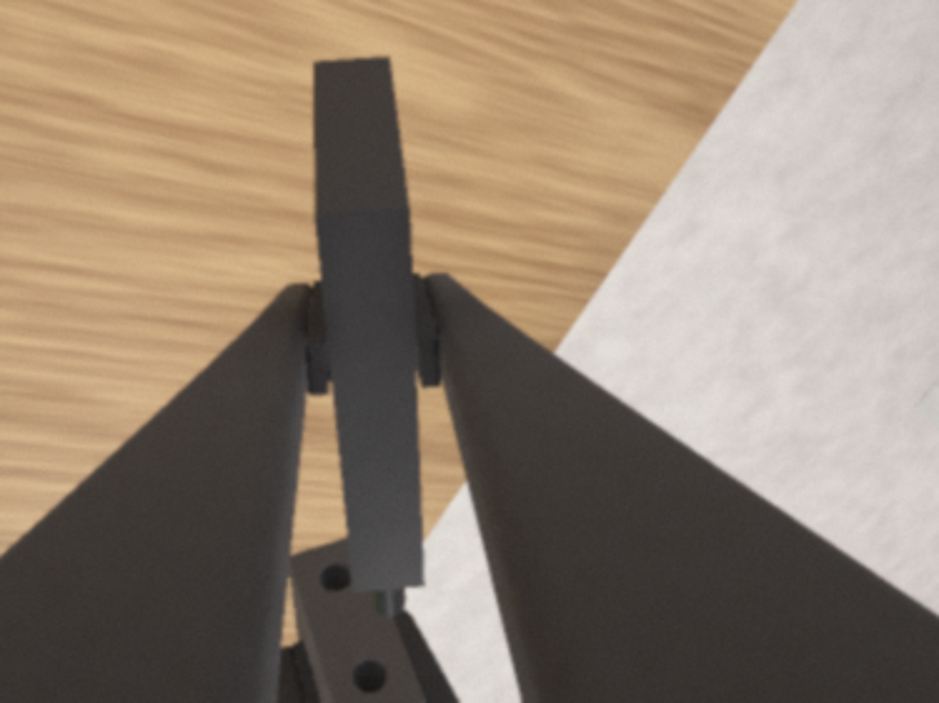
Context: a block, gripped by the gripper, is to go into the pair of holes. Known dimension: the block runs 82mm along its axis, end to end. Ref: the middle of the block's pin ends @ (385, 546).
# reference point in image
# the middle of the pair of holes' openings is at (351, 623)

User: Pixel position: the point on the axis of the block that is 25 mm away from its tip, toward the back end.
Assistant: (378, 443)
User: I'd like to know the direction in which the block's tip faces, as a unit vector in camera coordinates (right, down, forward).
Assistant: [0.06, 0.84, 0.55]
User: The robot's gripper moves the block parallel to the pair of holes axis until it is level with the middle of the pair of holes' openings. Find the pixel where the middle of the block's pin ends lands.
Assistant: (389, 621)
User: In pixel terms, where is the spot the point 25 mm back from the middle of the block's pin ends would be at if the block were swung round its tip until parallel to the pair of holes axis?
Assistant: (380, 434)
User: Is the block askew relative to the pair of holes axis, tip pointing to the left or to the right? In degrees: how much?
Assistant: 1° right
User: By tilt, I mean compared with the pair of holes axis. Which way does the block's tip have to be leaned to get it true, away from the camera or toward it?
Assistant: Toward
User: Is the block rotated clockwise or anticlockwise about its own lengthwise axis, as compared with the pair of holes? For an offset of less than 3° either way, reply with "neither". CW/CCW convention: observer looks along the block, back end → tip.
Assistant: Clockwise
